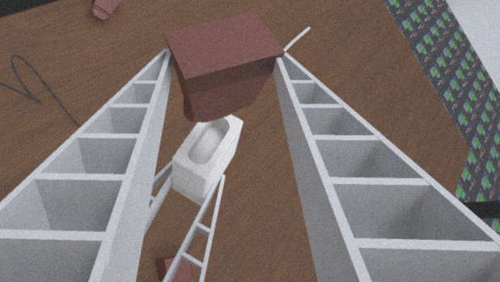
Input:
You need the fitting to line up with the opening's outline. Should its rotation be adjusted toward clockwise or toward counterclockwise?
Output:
It should be adjusted toward counterclockwise.
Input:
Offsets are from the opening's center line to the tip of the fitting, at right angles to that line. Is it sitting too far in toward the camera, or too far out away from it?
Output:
Too far in toward the camera
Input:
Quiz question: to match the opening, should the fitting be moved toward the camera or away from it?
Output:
Away from it
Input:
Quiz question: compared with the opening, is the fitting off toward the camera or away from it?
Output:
Toward it
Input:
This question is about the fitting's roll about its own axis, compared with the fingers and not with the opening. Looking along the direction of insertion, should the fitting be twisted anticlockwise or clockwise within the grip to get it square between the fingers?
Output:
clockwise
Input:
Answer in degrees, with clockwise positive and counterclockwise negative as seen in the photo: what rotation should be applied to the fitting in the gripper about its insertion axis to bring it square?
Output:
+23°
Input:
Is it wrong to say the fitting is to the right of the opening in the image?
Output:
No
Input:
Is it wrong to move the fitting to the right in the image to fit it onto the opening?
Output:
Yes
